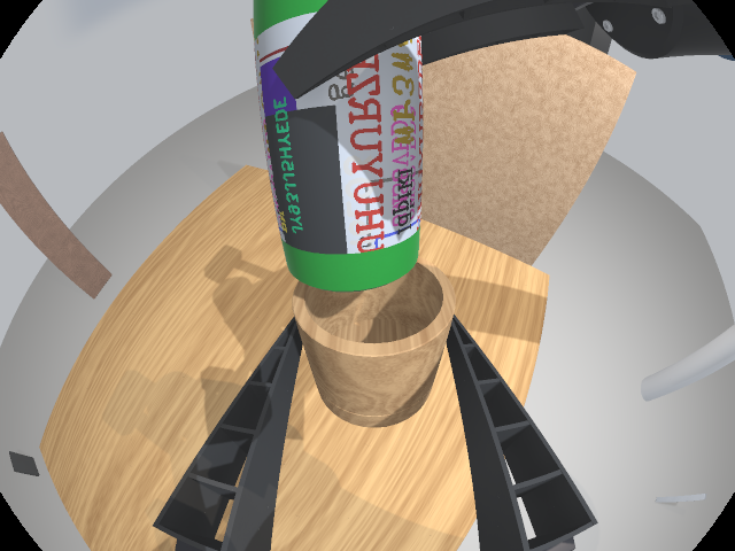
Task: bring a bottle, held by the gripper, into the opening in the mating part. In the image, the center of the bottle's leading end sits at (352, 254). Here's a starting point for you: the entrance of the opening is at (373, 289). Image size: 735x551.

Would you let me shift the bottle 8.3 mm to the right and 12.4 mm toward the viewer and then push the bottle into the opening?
Yes. It's already straight, so go ahead.
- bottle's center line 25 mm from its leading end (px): (347, 198)
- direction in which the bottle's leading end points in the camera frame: [0.04, 0.83, 0.56]
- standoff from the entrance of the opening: 9.2 mm
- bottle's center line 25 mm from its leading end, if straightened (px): (348, 199)
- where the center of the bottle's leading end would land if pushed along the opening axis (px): (353, 272)
